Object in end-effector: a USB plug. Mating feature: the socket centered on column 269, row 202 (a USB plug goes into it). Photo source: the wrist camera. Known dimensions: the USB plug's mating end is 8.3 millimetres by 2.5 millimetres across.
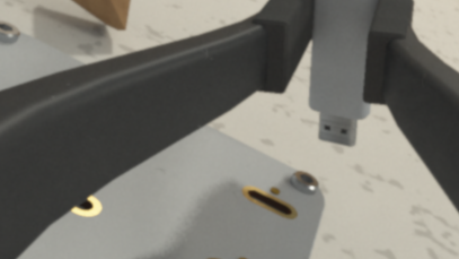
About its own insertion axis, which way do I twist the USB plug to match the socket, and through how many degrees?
Counterclockwise, through 13 degrees.

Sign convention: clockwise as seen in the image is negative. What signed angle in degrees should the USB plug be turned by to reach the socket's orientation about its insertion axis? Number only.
13

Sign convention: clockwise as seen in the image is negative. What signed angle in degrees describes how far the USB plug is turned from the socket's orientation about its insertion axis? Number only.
-13

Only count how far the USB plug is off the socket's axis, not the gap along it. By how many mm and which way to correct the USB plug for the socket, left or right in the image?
6 mm left

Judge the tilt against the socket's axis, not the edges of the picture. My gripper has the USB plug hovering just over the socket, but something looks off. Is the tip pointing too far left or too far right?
Too far right.

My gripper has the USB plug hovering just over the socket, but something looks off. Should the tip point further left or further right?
Further left.

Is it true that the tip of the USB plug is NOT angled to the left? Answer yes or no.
yes

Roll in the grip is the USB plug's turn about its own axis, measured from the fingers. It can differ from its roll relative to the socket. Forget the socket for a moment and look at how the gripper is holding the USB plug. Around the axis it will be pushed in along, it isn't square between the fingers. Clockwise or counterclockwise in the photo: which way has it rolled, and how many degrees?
clockwise, 13 degrees

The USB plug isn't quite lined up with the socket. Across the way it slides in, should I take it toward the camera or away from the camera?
toward

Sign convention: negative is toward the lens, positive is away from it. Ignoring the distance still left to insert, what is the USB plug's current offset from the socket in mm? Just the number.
22

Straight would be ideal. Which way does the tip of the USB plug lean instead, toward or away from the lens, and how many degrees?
Away from the lens, 6°

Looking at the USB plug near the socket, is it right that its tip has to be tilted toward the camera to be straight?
Yes
